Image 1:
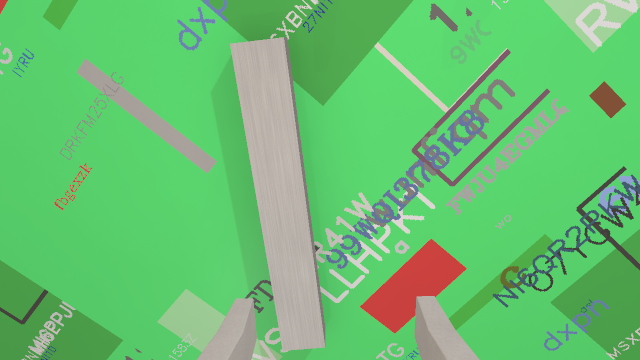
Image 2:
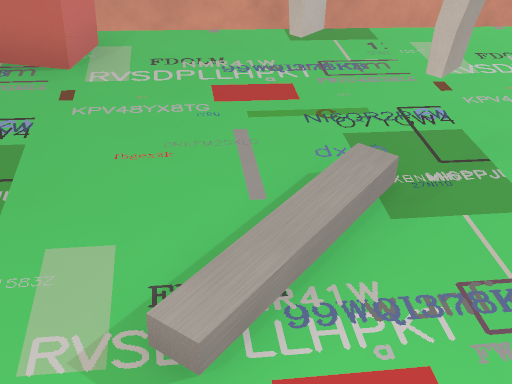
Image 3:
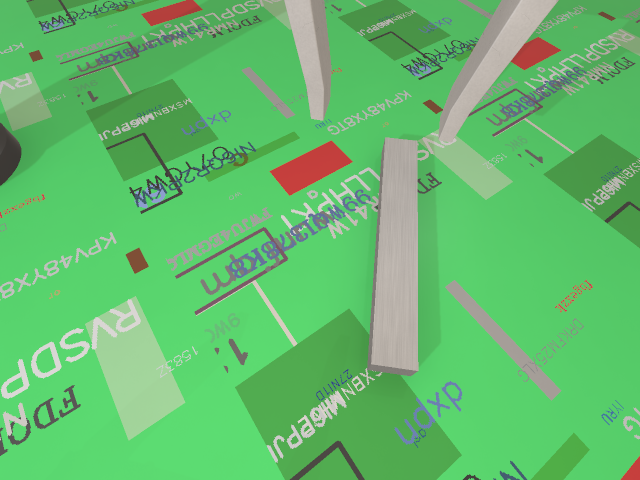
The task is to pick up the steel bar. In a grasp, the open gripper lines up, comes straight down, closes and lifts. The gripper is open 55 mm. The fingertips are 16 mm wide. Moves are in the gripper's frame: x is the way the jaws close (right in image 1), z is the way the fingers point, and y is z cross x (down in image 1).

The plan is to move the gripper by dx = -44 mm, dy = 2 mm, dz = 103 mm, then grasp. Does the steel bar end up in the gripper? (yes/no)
no

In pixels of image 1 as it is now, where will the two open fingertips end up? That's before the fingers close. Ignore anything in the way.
[210, 212] and [303, 211]

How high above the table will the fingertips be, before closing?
10 mm

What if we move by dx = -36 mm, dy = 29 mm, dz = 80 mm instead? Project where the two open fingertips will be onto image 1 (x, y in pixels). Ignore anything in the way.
[219, 273] and [318, 271]

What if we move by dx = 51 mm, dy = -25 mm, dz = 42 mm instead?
[388, 204] and [520, 201]
